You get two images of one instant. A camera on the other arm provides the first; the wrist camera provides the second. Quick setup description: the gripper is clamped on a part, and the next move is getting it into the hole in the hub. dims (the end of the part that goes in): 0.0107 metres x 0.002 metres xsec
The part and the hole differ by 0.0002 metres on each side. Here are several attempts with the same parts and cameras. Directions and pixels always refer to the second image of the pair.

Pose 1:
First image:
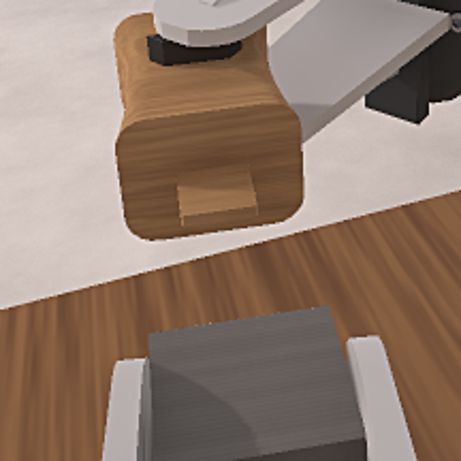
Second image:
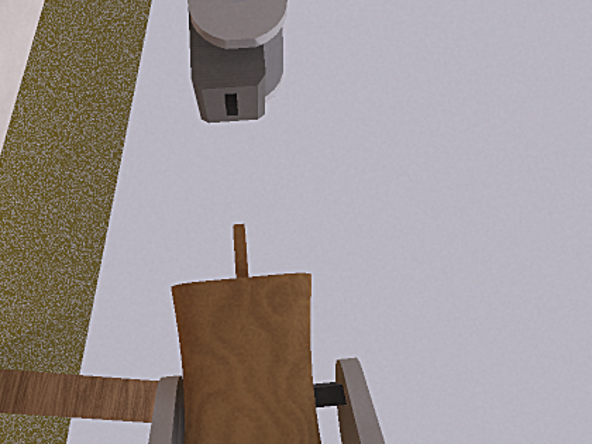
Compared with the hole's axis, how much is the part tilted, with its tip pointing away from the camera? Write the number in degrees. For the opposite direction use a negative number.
0
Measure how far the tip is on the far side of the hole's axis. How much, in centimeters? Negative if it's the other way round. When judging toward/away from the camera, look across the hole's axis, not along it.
0.0
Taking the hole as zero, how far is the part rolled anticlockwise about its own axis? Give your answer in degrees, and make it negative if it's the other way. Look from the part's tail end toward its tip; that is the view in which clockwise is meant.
0
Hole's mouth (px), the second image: (231, 105)
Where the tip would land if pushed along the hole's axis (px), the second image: (231, 105)

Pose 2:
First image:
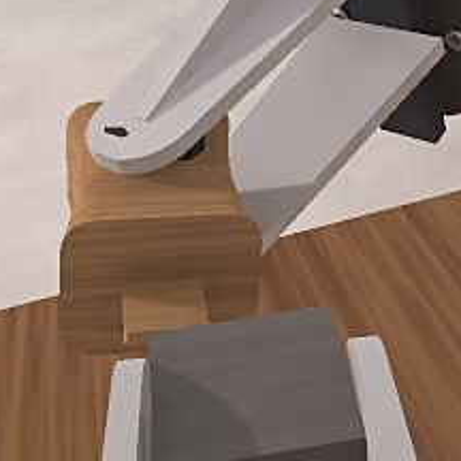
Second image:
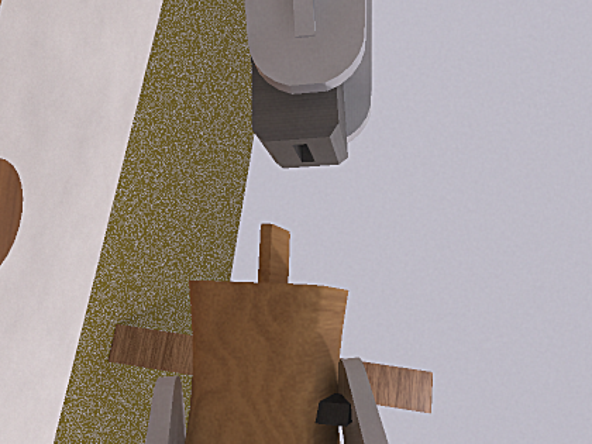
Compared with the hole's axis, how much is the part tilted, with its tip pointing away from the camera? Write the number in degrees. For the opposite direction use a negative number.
-2
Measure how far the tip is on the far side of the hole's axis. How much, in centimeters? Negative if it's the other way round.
1.0
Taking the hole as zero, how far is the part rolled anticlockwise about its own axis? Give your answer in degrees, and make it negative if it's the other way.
7
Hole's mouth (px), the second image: (304, 153)
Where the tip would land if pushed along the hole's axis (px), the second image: (274, 169)

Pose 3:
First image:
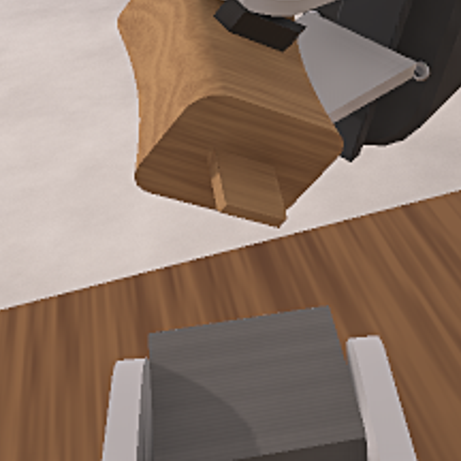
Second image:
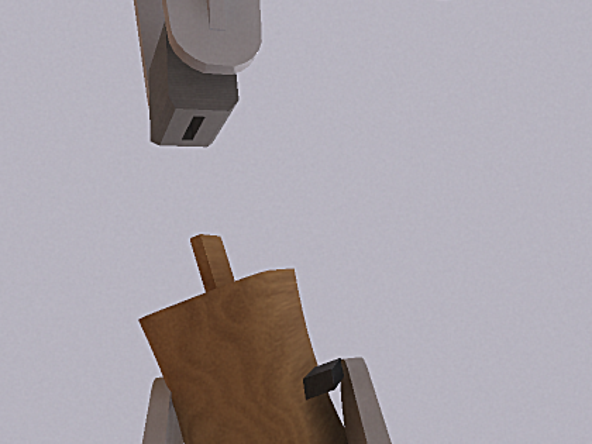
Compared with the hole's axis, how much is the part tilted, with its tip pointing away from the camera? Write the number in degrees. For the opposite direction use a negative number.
-6
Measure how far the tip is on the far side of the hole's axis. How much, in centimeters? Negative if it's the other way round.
-0.4
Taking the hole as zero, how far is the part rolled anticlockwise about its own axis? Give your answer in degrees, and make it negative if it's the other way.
35
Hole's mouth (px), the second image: (193, 128)
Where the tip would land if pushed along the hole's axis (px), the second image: (198, 118)

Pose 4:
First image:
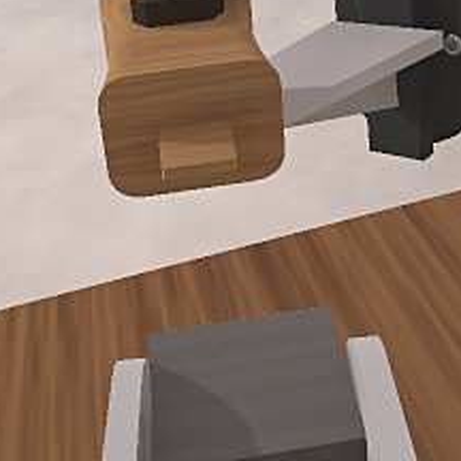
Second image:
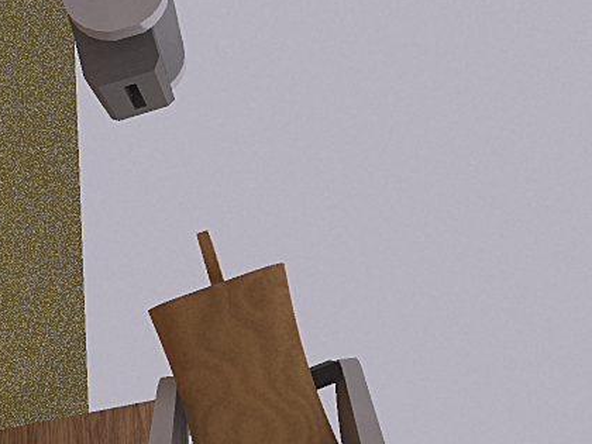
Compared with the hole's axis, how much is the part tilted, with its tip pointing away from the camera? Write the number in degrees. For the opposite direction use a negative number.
0
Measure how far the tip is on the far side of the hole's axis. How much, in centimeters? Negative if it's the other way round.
0.2
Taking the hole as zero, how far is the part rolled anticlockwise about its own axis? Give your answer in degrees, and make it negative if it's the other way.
0
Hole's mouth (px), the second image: (135, 96)
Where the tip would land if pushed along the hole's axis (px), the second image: (161, 93)
